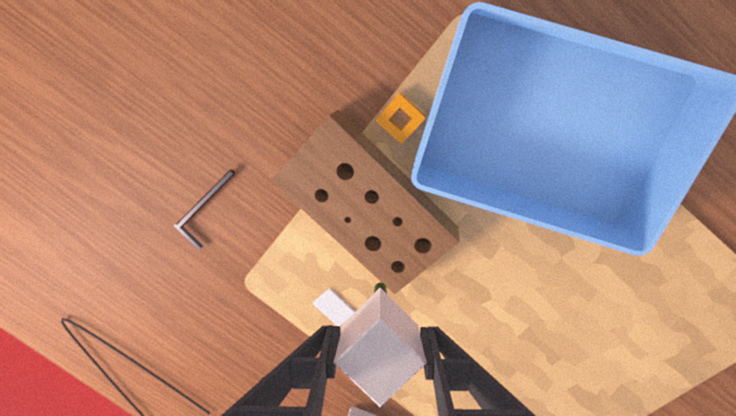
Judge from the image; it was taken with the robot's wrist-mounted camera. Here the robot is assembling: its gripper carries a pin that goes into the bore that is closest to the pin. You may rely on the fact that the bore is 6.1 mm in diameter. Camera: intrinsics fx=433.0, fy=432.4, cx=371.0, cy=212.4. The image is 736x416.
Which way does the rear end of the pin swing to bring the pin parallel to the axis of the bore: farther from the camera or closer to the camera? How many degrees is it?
farther, 17°
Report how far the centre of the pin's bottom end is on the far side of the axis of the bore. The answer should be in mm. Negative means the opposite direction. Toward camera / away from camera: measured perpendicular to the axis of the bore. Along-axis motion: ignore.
-1
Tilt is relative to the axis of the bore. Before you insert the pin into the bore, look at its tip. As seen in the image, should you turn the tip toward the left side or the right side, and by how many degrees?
The right side, 4 degrees
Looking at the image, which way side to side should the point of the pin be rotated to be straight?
Right
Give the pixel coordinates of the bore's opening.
[397, 221]
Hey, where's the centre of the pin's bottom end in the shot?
[380, 288]
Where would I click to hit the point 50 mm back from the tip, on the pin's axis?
[380, 333]
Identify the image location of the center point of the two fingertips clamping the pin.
[380, 333]
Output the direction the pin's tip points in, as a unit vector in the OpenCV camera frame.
[0.02, -0.11, 0.99]
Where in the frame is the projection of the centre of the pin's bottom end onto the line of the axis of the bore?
[380, 289]
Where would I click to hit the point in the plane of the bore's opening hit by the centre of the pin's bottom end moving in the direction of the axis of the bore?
[397, 220]
